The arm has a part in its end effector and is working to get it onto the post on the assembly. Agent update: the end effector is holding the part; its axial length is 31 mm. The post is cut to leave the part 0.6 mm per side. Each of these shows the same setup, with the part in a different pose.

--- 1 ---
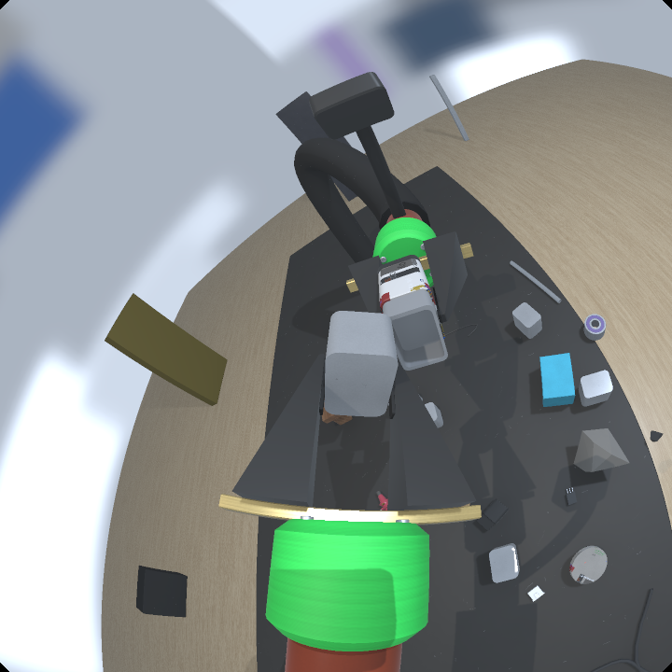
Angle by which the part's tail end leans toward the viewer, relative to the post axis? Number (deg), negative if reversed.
-2

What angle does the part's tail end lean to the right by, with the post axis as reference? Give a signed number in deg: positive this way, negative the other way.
2

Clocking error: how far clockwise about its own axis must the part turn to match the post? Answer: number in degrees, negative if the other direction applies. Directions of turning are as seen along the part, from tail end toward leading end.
-28

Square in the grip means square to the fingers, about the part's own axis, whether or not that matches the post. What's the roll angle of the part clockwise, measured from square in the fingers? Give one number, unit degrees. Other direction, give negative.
0

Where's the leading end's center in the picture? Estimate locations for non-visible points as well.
(358, 344)

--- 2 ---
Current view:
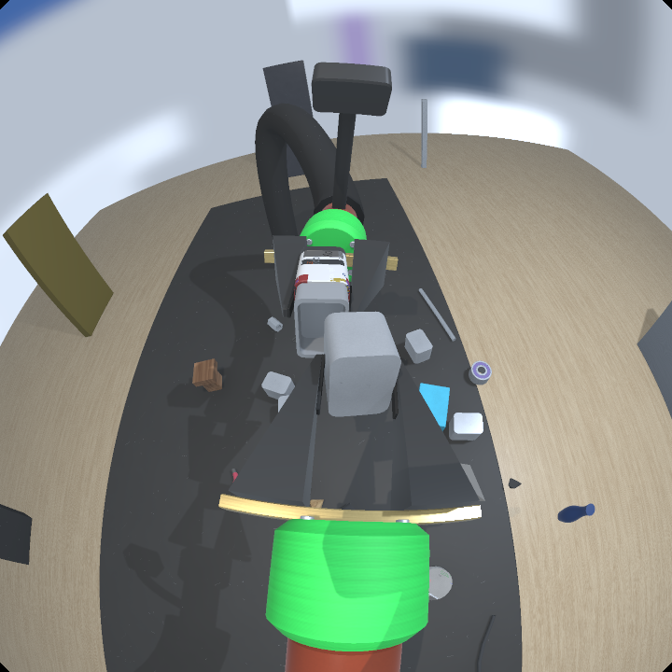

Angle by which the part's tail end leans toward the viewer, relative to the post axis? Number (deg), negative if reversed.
-1

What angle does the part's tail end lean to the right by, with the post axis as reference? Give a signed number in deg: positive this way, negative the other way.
5

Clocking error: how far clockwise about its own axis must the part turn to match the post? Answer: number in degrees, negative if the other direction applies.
0

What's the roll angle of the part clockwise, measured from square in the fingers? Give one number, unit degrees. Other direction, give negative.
0

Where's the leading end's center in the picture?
(352, 344)

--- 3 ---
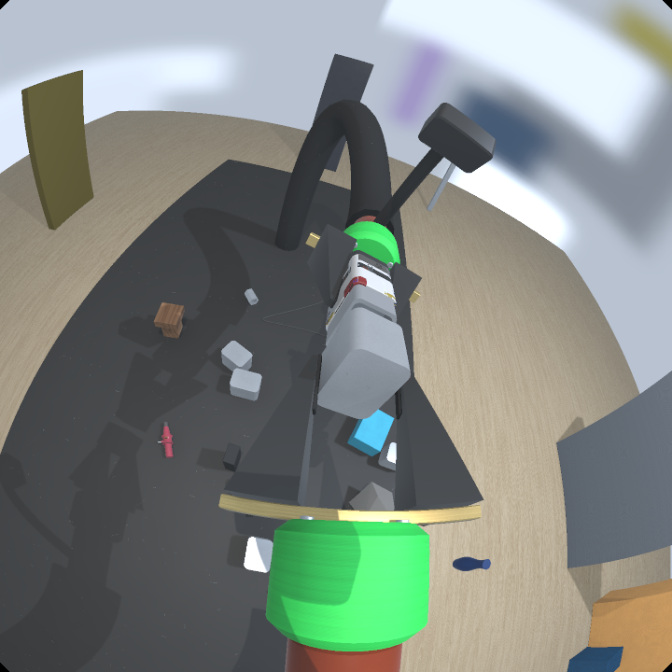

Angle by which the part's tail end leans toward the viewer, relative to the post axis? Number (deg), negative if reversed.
0

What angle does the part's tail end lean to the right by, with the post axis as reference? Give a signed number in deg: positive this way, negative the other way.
0

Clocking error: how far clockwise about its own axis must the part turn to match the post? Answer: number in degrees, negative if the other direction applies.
0

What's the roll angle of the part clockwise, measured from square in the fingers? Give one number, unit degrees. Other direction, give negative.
25

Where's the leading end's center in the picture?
(360, 345)

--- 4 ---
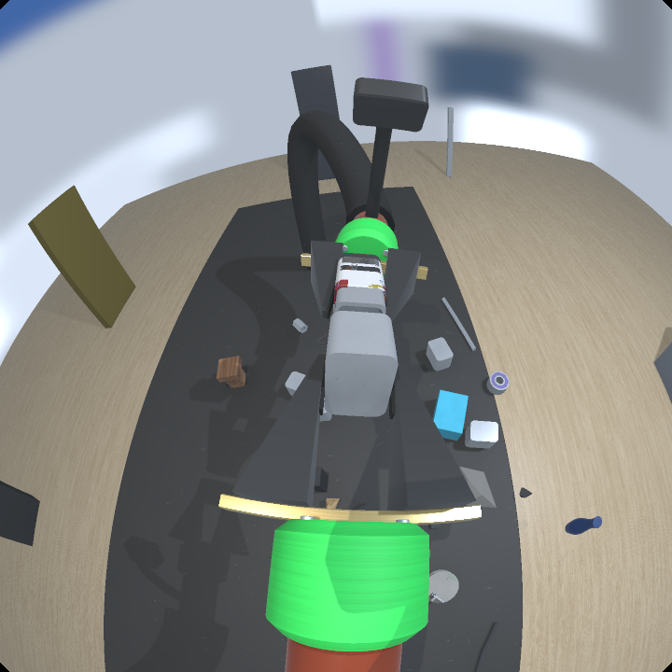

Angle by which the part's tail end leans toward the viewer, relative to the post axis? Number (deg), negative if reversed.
0

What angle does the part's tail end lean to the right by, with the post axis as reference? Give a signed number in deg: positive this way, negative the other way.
0

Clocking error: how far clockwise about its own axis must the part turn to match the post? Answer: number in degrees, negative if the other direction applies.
0

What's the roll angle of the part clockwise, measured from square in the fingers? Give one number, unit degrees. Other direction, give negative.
0

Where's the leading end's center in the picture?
(358, 344)

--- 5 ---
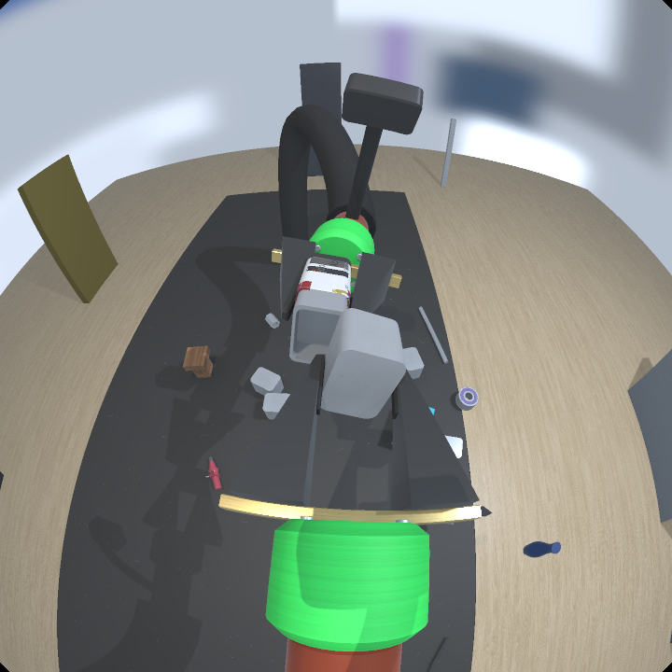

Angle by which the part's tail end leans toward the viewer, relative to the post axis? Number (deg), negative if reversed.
0

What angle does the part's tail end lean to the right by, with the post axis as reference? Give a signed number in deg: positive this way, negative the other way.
0

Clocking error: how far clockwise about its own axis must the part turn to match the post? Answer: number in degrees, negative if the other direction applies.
-7

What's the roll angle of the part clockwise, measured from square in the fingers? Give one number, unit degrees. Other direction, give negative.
14

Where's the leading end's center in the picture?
(359, 345)

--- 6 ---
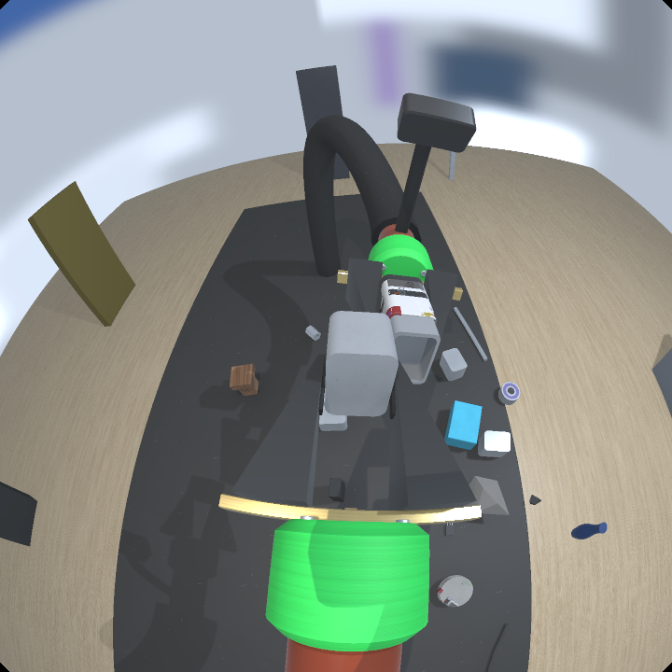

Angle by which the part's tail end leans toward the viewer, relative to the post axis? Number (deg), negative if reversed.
0

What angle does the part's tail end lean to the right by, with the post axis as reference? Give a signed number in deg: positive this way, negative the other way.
1

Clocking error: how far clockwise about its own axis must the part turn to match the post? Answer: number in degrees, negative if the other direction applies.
1

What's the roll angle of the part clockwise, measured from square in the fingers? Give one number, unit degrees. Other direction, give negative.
0

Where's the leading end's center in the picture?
(357, 344)

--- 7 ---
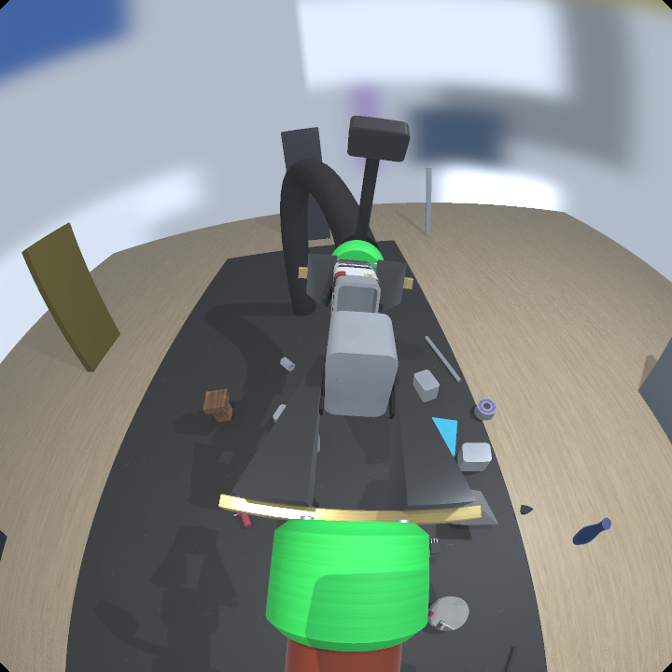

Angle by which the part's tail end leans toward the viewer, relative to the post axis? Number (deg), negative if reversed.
-12

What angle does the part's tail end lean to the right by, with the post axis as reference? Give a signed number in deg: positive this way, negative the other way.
-5

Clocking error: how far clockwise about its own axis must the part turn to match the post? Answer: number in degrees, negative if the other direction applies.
1

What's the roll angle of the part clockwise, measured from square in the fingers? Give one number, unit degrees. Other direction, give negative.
0

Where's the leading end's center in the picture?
(358, 344)

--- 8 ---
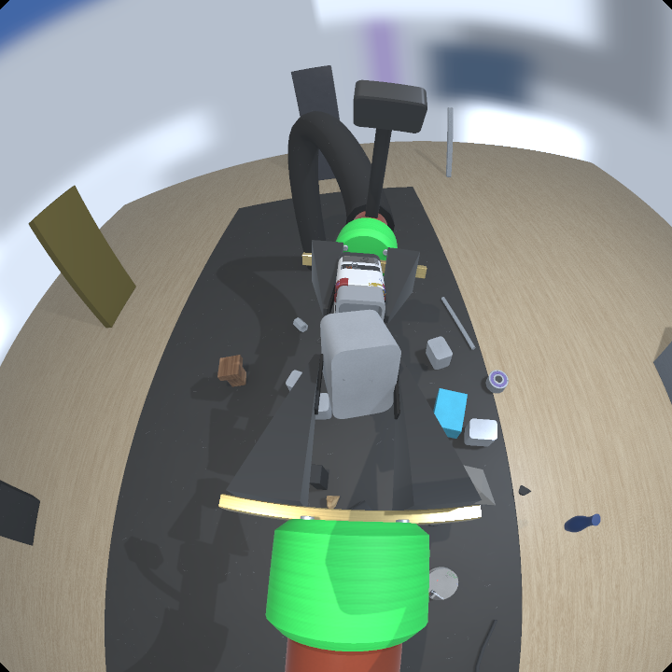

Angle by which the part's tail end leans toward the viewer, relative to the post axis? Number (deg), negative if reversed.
4

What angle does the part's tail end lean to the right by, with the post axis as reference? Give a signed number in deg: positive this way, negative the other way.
14

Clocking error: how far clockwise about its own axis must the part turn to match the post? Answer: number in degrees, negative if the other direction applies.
3

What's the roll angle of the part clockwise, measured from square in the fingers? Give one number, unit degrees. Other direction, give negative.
-3

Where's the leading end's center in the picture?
(349, 346)
